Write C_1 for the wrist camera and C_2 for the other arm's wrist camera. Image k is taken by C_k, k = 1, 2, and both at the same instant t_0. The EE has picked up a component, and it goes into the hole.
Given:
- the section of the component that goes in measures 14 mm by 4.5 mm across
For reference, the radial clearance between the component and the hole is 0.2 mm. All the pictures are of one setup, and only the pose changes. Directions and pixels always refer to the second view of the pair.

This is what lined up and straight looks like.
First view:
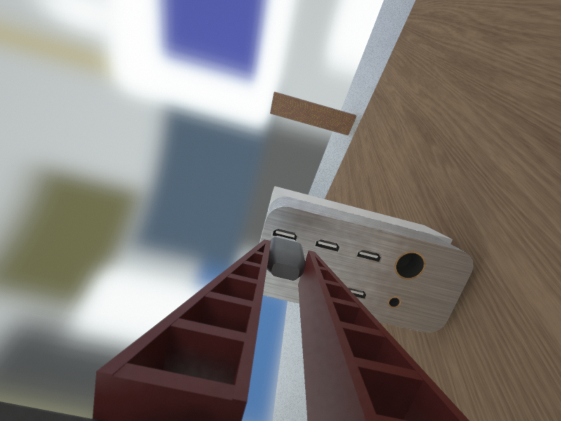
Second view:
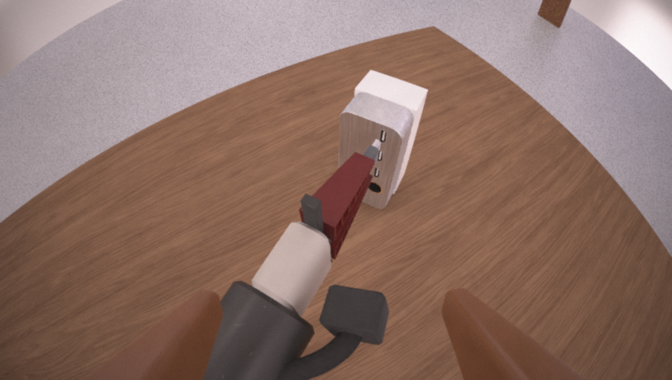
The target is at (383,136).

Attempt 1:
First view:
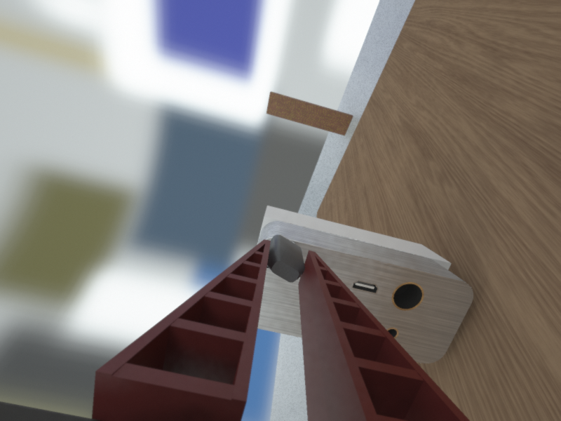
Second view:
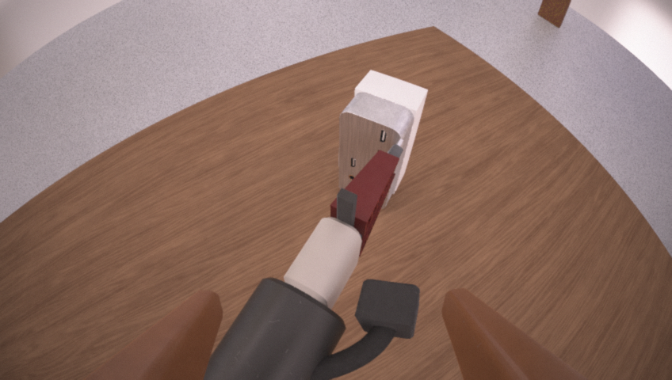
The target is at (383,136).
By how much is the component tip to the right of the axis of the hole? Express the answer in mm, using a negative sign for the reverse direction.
+15.1
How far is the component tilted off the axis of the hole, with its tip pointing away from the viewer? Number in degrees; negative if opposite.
+1
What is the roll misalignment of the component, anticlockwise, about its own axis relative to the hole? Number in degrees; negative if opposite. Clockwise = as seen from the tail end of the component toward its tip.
-18
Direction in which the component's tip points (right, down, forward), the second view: [0.48, -0.73, 0.49]
